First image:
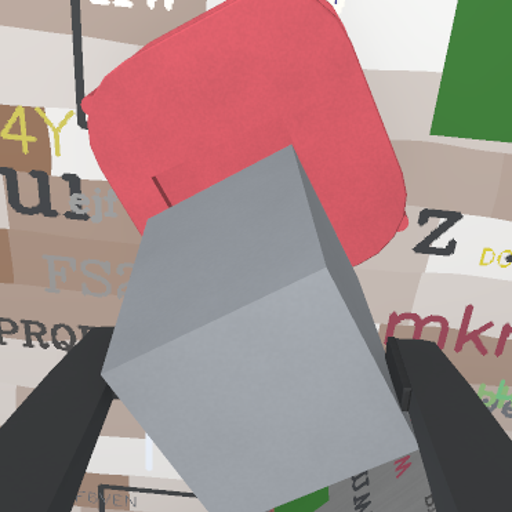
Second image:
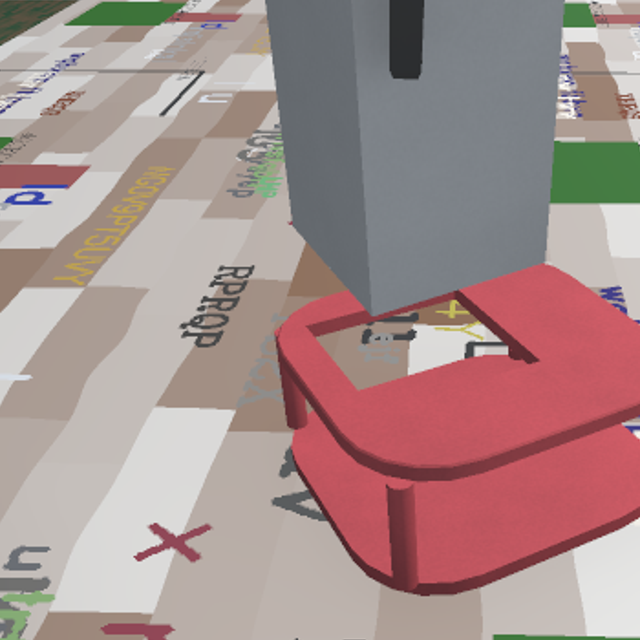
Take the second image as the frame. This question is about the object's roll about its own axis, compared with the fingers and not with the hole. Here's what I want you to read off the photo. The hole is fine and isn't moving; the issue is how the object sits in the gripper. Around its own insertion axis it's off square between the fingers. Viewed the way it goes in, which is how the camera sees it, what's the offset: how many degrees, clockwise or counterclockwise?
29.3 degrees counterclockwise

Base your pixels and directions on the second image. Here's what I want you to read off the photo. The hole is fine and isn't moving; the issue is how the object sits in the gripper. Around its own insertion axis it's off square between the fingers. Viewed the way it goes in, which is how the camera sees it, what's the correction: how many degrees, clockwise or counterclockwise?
29.3 degrees clockwise

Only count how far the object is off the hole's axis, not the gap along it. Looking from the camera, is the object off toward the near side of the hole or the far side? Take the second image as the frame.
Near side

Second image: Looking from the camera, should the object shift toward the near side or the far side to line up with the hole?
Far side

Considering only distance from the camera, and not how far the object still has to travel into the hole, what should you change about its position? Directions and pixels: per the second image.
Move it farther from the camera

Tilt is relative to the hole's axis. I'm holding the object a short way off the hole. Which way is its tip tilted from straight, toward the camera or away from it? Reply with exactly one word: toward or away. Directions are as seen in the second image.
away

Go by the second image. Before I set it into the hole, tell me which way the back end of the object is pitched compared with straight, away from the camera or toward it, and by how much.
Toward the camera by 5.0°
